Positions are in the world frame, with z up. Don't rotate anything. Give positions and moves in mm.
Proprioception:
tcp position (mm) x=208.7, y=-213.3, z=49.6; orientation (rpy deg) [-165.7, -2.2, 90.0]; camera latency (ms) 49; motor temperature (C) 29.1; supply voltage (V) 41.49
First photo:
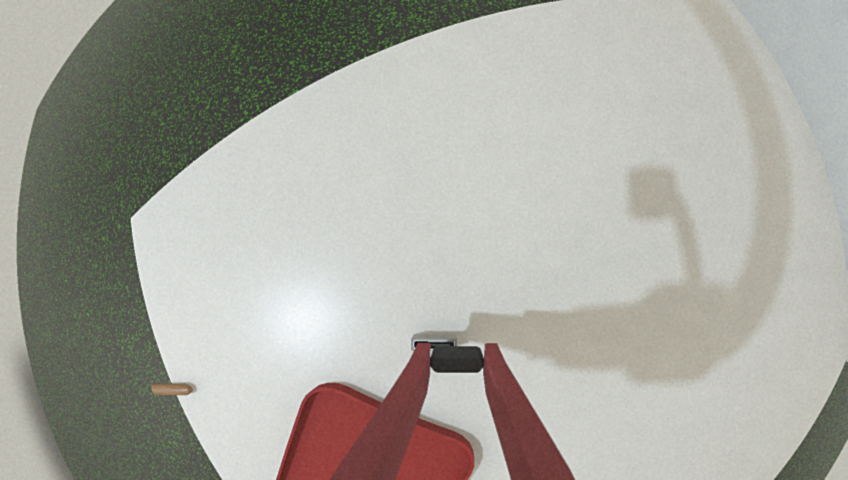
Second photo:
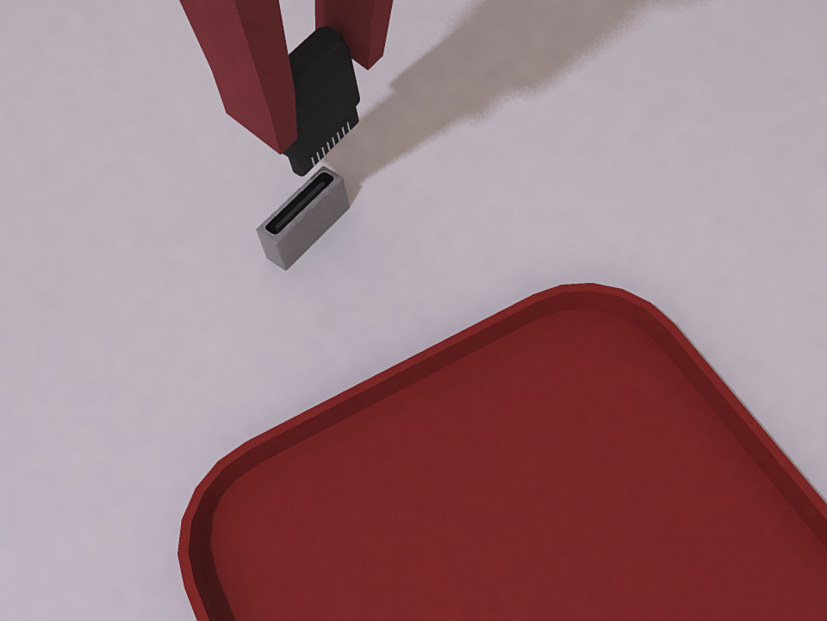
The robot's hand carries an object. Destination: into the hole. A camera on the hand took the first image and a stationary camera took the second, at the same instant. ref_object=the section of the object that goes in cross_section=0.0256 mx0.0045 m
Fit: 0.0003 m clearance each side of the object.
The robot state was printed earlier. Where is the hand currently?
x=208.7, y=-213.3, z=49.6
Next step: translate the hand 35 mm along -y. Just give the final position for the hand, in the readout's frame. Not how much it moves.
x=208.7, y=-248.3, z=49.6
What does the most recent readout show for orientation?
[-165.7, -2.2, 90.0]
